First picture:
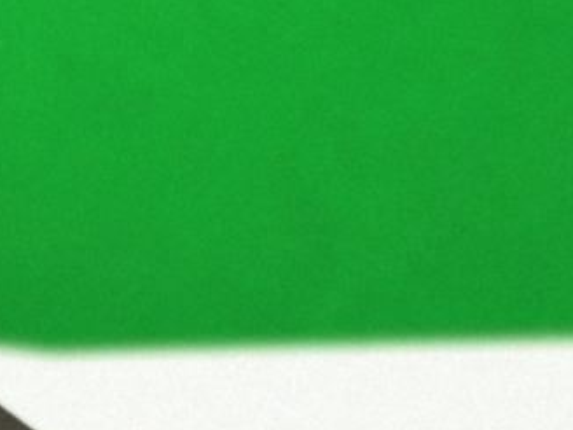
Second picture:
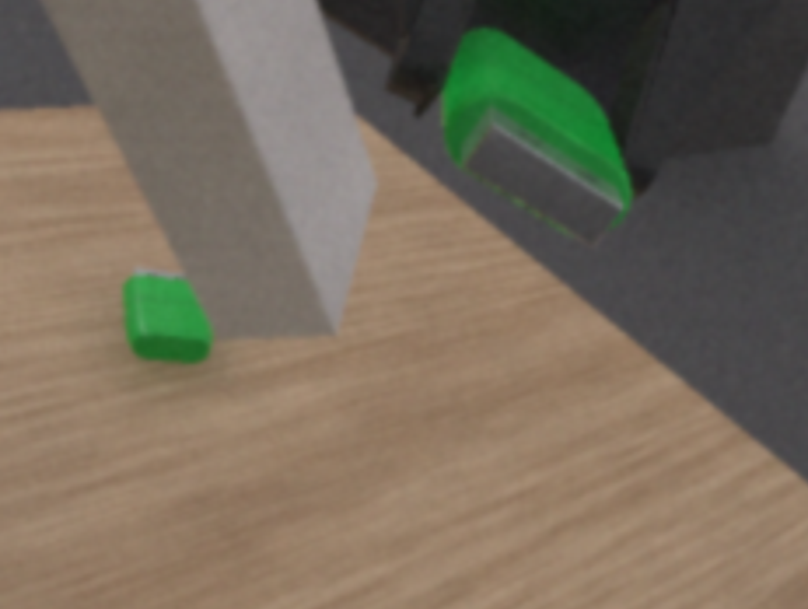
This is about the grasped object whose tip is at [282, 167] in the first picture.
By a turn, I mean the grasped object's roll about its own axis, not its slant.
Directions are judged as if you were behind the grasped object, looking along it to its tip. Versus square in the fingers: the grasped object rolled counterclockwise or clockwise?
Counterclockwise
